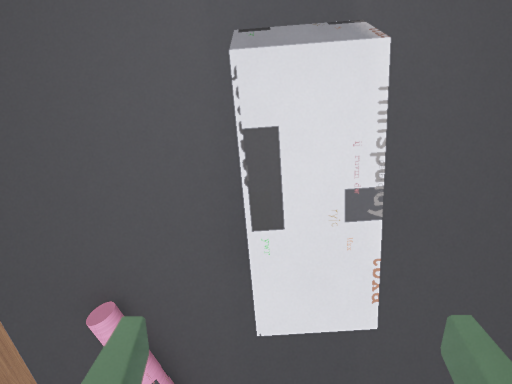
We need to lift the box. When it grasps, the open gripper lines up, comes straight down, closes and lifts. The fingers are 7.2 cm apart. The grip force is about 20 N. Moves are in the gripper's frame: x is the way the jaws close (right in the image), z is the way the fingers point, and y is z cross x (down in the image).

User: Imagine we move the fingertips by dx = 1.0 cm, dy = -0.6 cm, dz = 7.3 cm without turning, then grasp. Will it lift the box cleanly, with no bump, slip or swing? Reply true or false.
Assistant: true

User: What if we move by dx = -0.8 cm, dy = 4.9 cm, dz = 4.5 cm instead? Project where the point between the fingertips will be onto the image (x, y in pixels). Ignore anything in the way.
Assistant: (259, 347)
